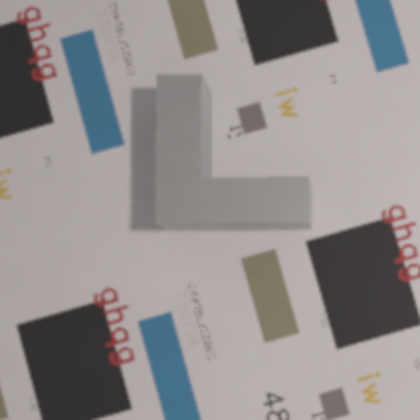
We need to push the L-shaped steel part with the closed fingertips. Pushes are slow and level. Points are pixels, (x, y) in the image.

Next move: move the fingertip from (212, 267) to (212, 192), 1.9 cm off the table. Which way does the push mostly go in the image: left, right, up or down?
up

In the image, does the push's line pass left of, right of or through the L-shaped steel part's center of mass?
Through it

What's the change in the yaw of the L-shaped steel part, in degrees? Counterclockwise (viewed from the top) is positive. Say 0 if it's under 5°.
0
